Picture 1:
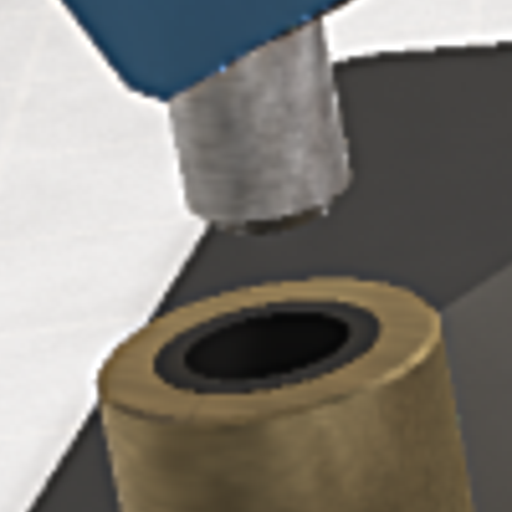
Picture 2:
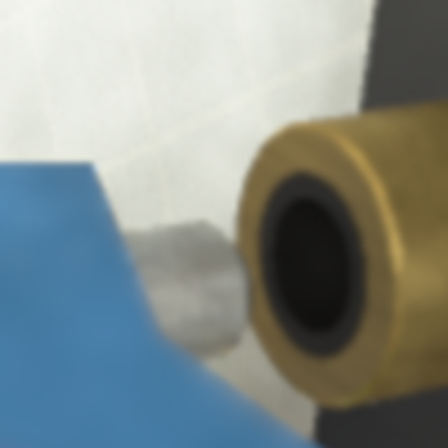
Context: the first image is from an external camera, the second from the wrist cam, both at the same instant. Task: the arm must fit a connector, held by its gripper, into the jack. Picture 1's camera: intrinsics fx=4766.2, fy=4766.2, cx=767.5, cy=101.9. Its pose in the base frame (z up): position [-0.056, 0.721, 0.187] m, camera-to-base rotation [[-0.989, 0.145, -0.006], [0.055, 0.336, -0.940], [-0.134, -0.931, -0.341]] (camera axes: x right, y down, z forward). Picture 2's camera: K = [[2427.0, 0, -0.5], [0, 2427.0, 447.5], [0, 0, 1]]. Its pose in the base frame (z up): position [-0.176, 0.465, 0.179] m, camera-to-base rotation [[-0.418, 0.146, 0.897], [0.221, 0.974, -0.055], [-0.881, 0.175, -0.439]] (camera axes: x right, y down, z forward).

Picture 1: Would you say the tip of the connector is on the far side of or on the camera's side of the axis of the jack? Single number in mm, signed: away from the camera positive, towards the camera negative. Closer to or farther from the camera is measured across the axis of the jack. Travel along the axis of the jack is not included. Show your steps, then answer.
Picture 1: tip at [272, 212], jack at [267, 346]
Picture 2: tip at [225, 286], jack at [311, 265]
Let g be the gap along the axis, d the offset away from picture 1's camera, and s the offset to the right in picture 1
s ≈ 1.8 mm
In picture 1 it looks 8.0 mm out along the axis: 0.93 g + 0.37 d = 8.0
In picture 2 it looks 0.5 mm across the axis (down is positive): -0.97 d - 0.23 s = 0.5
Solving: g = 9.0 mm, d = -0.9 mm
Answer: -0.9

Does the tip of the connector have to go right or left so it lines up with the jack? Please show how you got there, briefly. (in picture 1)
Tip at [272, 212], jack at [267, 346]
Gap along the axis ≈ 8.9 mm
Pushed straight in, it lands at [297, 346]
Its miss has a component of 29.1 px right
Scale that way ≈ 16.24 px/mm
Offset = 29.1 / 16.24 = 1.8 mm
Answer: Left
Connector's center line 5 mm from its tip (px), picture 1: [258, 136]
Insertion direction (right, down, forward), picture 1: [0.13, 0.93, 0.34]
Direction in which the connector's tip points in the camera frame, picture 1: [0.13, 0.93, 0.34]
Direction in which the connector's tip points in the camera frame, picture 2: [0.88, -0.17, 0.44]
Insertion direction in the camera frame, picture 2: [0.88, -0.17, 0.44]
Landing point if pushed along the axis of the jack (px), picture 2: [326, 269]
